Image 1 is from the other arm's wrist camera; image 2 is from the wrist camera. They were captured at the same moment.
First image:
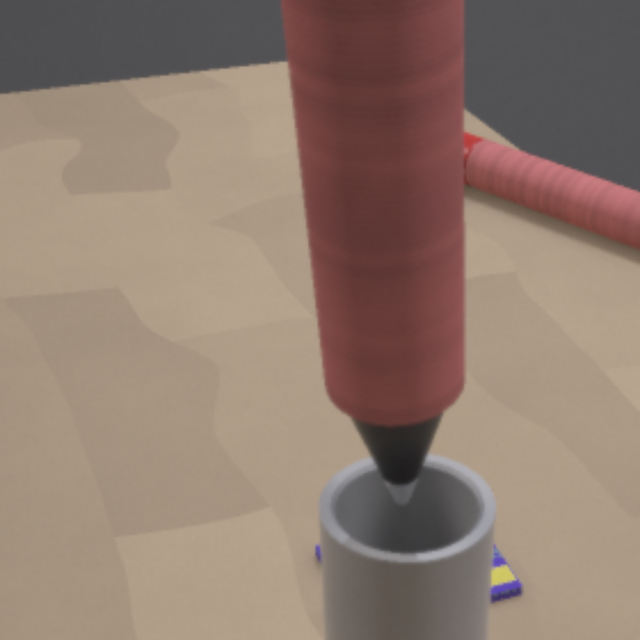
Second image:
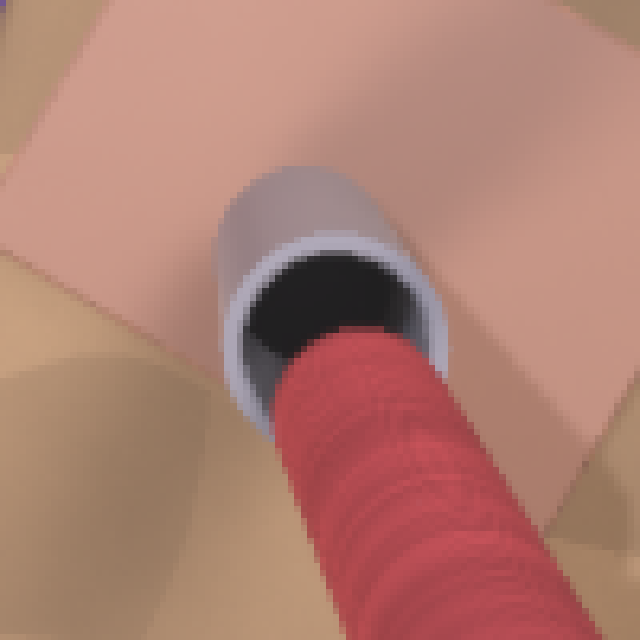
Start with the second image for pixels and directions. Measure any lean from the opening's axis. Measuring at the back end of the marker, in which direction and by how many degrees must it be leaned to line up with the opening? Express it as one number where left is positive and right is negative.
+5°

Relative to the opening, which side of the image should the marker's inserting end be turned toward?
Right

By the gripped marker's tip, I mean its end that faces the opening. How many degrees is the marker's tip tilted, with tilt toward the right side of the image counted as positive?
-5°

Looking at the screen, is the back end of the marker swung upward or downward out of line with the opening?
downward

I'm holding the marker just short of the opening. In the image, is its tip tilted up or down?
Up

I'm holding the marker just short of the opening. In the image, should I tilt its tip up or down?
Down

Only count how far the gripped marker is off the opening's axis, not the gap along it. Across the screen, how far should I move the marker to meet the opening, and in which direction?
0.7 mm to the right

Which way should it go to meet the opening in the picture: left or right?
Right

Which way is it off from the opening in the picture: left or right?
Left
